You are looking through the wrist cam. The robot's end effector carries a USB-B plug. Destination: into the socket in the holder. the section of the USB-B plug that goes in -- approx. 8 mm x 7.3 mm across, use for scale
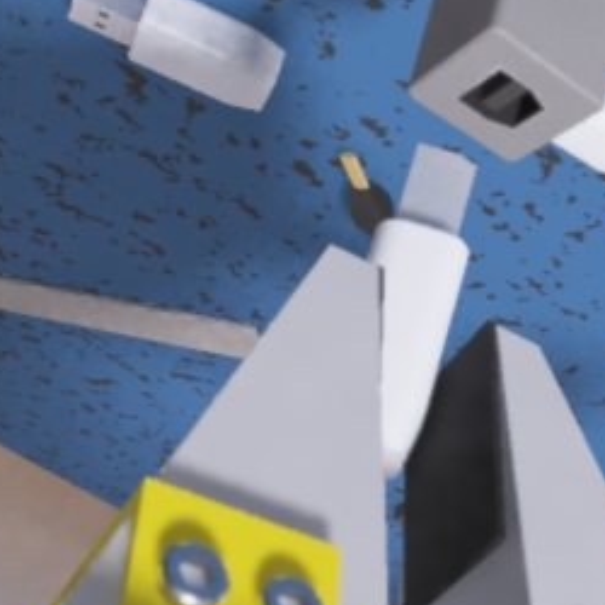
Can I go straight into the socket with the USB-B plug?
No. Swing the USB-B plug's back end 2° toward the viewer, pivoting on its leading end. Twist it 29° clockwise, as seen from its back end. Move the USB-B plug 4.8 mm to the right and 7.3 mm toward the viewer. Then slide it straight in.
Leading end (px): (444, 167)
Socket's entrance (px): (503, 101)
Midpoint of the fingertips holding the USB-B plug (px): (395, 341)
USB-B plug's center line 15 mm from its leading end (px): (413, 275)
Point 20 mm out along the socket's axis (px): (467, 247)
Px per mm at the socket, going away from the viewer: 5.4
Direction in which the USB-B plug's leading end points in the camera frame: [0.24, -0.92, 0.30]
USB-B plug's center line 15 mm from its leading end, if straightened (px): (417, 274)
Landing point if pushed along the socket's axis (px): (455, 127)
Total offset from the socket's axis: 8.8 mm
